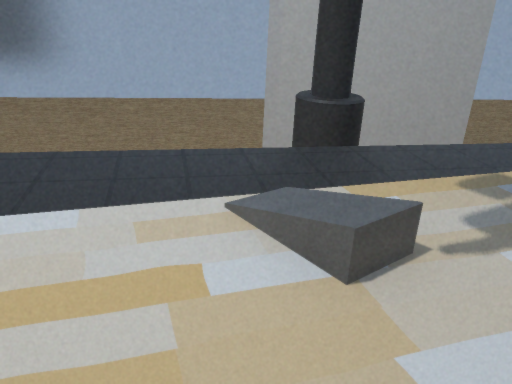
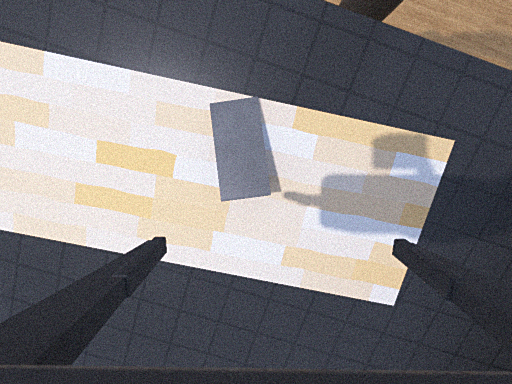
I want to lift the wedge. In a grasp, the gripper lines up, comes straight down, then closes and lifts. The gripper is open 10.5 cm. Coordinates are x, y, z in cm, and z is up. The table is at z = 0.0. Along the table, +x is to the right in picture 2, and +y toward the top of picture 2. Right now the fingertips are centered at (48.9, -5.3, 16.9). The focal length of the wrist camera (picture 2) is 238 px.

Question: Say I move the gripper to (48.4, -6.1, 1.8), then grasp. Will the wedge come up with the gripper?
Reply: No

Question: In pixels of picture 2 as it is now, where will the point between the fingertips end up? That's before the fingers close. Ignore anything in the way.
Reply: (262, 193)

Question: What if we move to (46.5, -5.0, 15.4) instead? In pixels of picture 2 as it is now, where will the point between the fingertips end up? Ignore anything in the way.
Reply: (230, 228)

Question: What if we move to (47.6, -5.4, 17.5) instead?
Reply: (251, 253)
